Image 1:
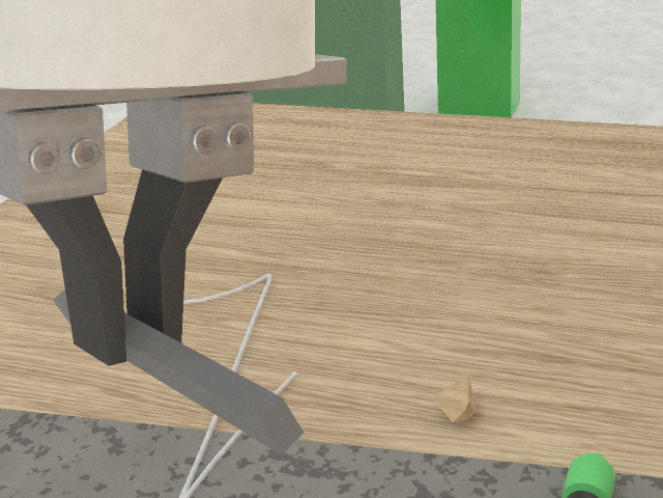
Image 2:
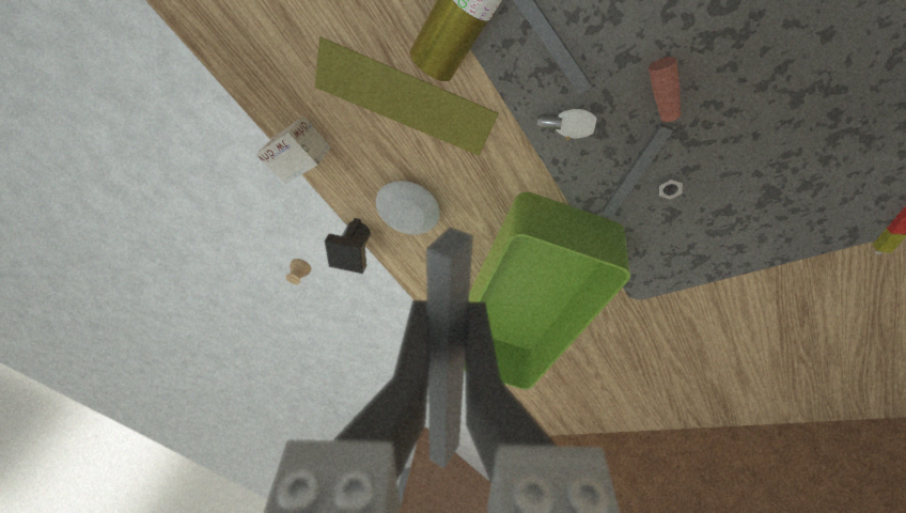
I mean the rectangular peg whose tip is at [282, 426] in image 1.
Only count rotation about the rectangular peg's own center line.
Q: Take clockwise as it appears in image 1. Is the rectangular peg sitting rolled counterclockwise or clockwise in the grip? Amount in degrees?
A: Counterclockwise, 31°
